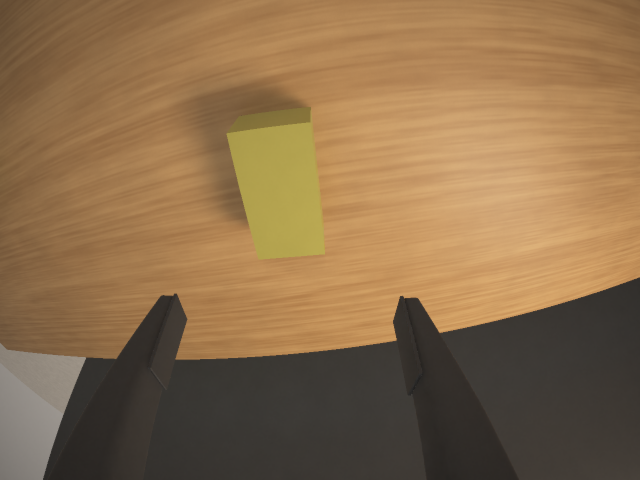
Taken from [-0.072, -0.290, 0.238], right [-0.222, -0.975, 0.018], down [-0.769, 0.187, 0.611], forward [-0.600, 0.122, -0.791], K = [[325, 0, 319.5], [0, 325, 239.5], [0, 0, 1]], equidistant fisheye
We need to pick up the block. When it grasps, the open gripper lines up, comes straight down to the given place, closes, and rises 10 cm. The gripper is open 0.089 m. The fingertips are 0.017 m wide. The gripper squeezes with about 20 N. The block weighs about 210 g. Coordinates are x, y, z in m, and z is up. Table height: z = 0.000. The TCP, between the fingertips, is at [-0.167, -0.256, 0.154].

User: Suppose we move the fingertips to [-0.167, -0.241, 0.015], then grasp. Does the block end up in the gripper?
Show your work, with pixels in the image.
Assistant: Open fingertips: [222, 169] and [338, 168]
Their height above the table: 0.015 m
Way in: clear.
The fingers overlap it by 0.026 m from their tips.
Width at the pads: 0.055 m
Once gripped, the pads press on it about 5° from head-on.
Weight: about 210 g
Center of mass: [282, 186], 0.013 m horizontally from the middle of where it's gripped
The pads can hold that.
Answer: Yes.
